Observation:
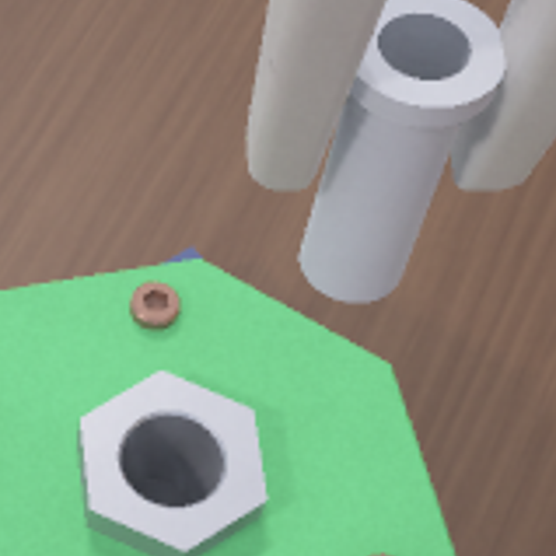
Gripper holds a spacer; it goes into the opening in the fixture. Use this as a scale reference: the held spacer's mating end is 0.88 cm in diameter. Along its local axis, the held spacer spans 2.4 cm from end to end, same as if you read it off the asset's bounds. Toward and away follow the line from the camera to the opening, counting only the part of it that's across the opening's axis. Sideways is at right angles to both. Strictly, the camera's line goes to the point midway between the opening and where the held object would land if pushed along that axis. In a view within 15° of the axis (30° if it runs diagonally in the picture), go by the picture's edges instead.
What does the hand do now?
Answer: Tilt the spacer's tail end 3° to the right and 5° nearer to the camera, pivoting on its tip. Move the spacer 9.3 mm to the left and 4.1 mm nearer to the camera. Then slide it straight in.

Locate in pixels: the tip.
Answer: (351, 261)

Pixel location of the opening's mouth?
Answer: (172, 458)

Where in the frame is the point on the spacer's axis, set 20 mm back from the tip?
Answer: (411, 84)

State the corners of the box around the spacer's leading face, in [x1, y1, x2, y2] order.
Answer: [299, 221, 403, 302]

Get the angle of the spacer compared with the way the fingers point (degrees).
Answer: 6°

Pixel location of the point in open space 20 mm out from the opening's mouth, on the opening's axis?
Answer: (203, 359)

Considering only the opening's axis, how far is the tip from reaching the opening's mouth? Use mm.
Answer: 35.4 mm

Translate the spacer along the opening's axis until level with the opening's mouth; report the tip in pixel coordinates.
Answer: (269, 455)

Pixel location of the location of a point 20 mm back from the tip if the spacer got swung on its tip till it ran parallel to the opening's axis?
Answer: (417, 106)
